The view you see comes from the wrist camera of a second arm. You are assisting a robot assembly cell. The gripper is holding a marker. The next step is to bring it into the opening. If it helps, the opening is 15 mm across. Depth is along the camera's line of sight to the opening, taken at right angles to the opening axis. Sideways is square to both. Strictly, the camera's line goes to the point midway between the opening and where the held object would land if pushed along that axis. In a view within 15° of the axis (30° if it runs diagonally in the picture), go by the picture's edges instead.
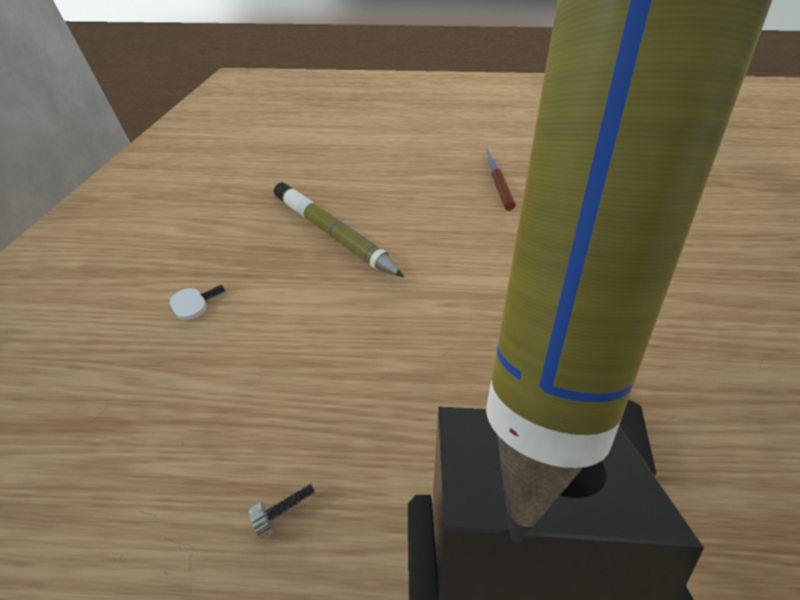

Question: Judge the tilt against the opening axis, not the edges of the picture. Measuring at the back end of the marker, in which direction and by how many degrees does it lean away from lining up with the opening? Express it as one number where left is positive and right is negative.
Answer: -2°
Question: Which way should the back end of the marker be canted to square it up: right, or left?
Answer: It should be canted left.
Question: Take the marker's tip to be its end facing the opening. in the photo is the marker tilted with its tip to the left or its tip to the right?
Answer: left
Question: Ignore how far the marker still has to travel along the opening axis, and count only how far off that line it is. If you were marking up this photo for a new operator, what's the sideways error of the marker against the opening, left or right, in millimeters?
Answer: Left, 3 mm
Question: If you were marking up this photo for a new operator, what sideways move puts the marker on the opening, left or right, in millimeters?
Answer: Right, 3 mm
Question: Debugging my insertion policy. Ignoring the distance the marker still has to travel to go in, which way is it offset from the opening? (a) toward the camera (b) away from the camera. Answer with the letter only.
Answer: a
